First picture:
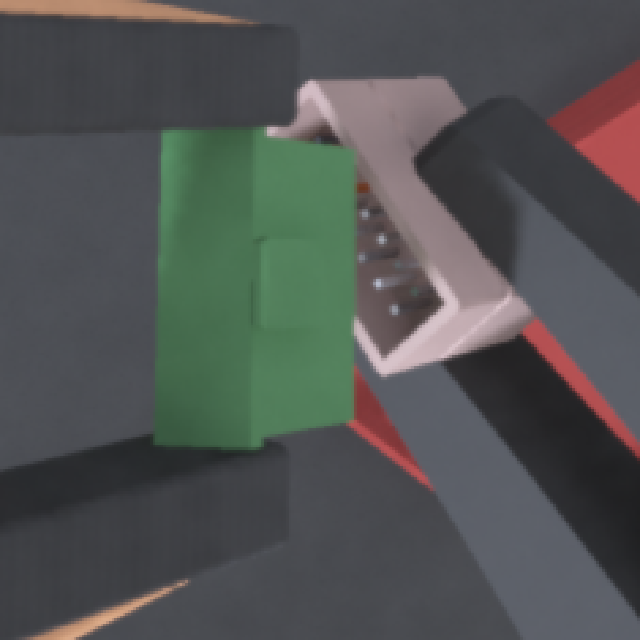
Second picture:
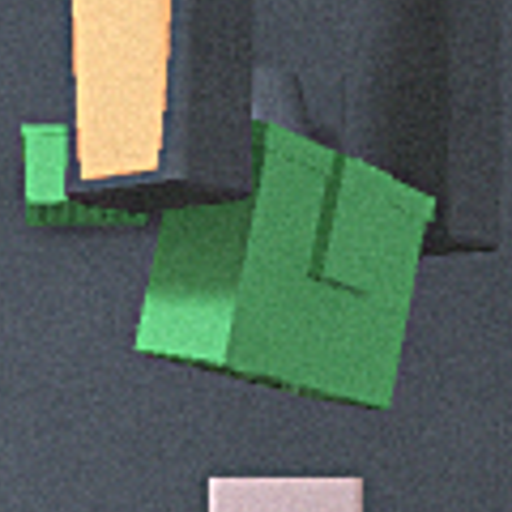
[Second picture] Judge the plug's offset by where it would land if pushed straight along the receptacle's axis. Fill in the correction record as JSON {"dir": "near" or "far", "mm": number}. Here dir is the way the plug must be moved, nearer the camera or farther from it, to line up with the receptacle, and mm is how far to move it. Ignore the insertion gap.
{"dir": "far", "mm": 4.8}
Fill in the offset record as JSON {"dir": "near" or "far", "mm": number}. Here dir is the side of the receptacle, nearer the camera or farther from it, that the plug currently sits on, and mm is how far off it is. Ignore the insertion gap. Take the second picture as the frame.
{"dir": "near", "mm": 4.8}
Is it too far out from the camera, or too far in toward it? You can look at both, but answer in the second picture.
Too far in toward the camera, 4.8 mm.
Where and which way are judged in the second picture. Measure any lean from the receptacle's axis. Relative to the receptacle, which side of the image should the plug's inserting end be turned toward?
Right
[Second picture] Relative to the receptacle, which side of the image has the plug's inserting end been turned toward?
Left
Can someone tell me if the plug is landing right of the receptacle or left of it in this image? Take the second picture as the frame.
It's landing left of it.
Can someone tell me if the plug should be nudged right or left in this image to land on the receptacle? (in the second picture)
It should be nudged right.
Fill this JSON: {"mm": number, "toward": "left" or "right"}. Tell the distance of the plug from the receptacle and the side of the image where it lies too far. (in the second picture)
{"mm": 1.3, "toward": "left"}
